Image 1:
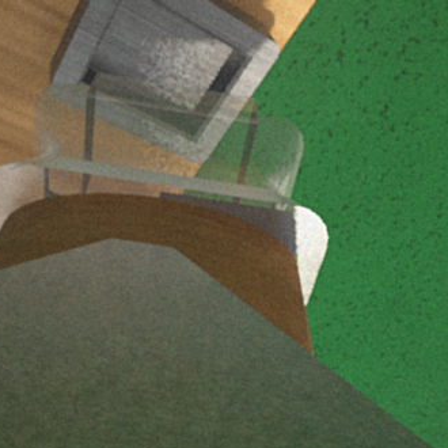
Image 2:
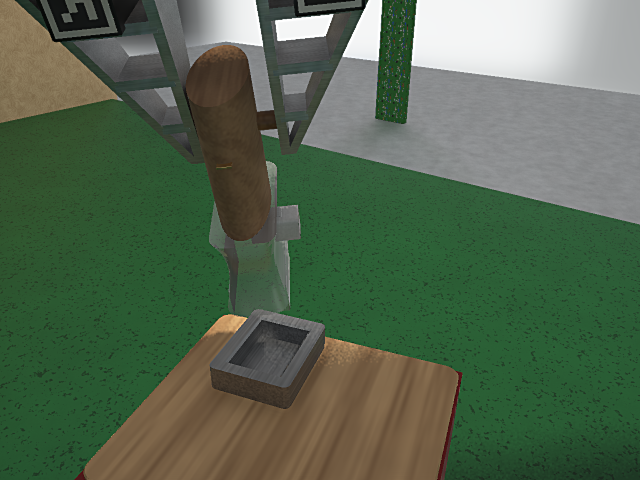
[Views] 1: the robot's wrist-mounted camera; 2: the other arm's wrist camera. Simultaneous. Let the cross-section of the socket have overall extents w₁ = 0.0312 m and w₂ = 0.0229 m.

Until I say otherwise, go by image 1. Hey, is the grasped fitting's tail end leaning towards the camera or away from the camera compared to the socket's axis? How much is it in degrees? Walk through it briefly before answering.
Tip at [169, 136]
30 mm back along its center line: [157, 213]
If it were straight, that would be at [195, 234]
The difference has a component of 27.2 px towards the camera
At about 4.99 px/mm, that's 27.2 / 4.99 = 5.5 mm
Its tail end leans asin(5.5 / 30) = 11° that way, so its tip points away from the camera
Final answer: 11° towards
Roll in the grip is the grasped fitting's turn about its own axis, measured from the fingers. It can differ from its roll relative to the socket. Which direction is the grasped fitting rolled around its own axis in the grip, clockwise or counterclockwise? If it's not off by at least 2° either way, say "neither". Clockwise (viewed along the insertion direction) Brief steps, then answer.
Across its tip, its midline runs from [98, 125] to [239, 147]
Square in the fingers, that would run from [98, 125] to [239, 147]
So it's rolled about 0°
Final answer: neither
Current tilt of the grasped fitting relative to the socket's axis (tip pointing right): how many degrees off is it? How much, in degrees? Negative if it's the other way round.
+9
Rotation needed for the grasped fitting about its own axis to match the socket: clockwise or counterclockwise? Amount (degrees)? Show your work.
Across its tip, its midline runs from [98, 125] to [239, 147]
Matched to the socket, that would run from [106, 98] to [228, 172]
So it's rolled about 23° counterclockwise
Final answer: 23° clockwise
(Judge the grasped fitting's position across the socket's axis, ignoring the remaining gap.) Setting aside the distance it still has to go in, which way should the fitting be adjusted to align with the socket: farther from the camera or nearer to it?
Farther
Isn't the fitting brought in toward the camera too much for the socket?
Yes
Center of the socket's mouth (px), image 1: [165, 71]
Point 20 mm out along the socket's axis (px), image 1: [178, 115]
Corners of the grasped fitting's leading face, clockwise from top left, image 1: [102, 73], [250, 97], [229, 192], [95, 171]
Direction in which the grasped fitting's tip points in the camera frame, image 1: [0.05, -0.63, 0.77]
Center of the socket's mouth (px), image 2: [270, 344]
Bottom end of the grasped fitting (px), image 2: [263, 286]
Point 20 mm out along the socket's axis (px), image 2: [268, 304]
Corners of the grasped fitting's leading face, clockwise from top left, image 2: [240, 264], [288, 260], [289, 310], [236, 315]
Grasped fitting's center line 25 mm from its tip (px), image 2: [253, 237]
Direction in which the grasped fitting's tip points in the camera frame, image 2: [0.08, 0.76, 0.65]
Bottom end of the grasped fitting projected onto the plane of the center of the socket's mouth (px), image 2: [266, 350]
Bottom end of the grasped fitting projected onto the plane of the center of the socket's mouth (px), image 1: [149, 64]
